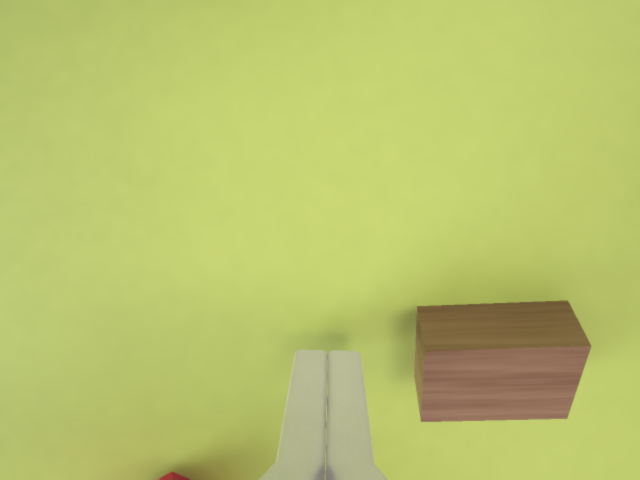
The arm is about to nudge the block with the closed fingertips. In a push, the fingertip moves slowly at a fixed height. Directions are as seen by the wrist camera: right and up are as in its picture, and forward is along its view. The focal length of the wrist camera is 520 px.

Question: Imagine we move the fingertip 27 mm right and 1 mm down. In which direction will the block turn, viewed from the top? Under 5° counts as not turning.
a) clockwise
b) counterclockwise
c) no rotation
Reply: c
